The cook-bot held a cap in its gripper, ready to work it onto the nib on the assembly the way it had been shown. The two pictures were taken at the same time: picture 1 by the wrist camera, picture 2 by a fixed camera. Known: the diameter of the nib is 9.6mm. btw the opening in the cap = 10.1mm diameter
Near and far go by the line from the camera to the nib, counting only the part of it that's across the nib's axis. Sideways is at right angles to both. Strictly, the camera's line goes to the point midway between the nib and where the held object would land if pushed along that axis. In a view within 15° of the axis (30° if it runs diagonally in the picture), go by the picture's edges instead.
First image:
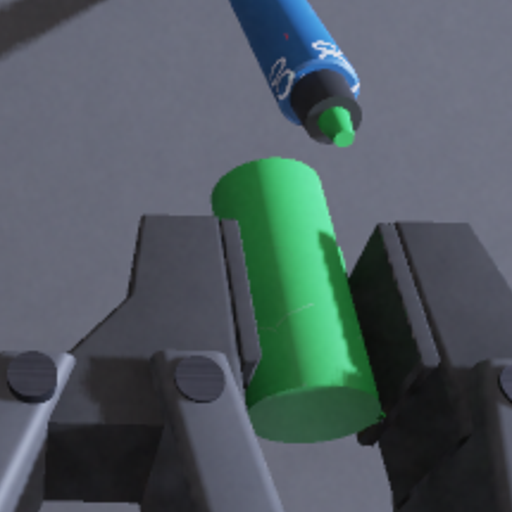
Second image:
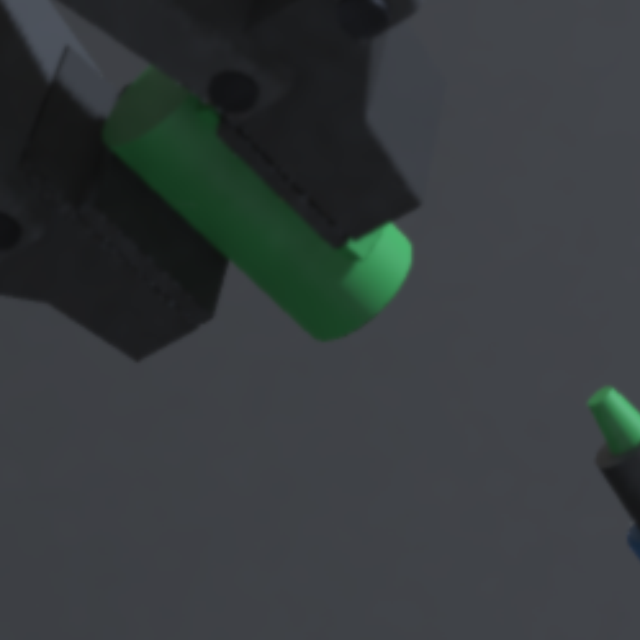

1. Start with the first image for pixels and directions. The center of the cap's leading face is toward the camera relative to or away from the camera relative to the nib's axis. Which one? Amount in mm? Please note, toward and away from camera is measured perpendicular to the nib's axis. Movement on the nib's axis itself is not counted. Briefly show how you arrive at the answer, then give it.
The first image: leading end at (264, 192), nib at (344, 139)
The second image: leading end at (361, 289), nib at (599, 395)
Let g be the gap along the axis, d the offset away from the first image's camera, and s the offset to the right in the first image
s ≈ -12.5 mm
In the first image it looks 1.4 mm out along the axis: 0.59 g + 0.81 d + 0.07 s = 1.4
In the second image it looks 23.1 mm out along the axis: 0.94 g - 0.33 d + 0.01 s = 23.1
Solving: g = 20.5 mm, d = -12.1 mm
So: 12.1 mm toward
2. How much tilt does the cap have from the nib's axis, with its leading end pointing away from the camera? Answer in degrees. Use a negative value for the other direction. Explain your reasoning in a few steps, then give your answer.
Leading end at (264, 192)
30 mm back along its center line: (310, 412)
If it were straight, that would be at (330, 368)
The difference has a component of 43.9 px away from the camera
At about 6.82 px/mm, that's 43.9 / 6.82 = 6.4 mm
Its rear end leans asin(6.4 / 30) = 12° that way, so its leading end points toward the camera
So: -12
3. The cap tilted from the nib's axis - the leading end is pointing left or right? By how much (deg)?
8° right
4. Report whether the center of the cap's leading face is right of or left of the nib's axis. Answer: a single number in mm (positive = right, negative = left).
-12.5
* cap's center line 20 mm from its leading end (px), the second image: (229, 162)
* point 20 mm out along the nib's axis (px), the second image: (485, 240)
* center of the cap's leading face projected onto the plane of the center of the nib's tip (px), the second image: (476, 442)
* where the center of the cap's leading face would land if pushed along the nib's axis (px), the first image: (235, 114)
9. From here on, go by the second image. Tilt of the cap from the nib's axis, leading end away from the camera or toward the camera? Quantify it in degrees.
13° away
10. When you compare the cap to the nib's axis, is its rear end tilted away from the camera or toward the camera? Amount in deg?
13° toward
